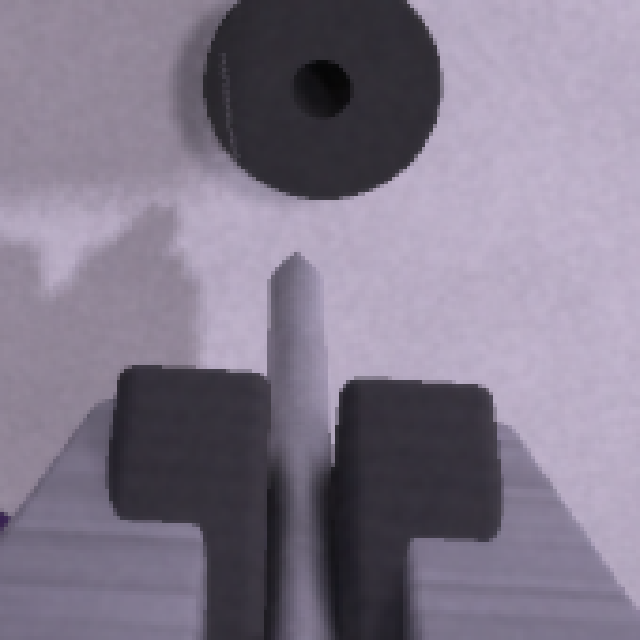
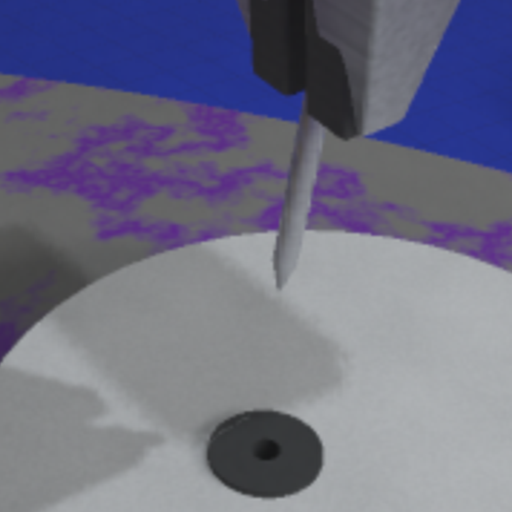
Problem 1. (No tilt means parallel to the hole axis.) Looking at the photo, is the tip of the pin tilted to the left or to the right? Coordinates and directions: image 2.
To the left.
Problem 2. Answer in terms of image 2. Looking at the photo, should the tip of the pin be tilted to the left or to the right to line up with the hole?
To the right.
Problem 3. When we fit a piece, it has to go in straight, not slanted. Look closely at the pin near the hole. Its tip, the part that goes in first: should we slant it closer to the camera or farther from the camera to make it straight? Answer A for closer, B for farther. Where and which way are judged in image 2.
A
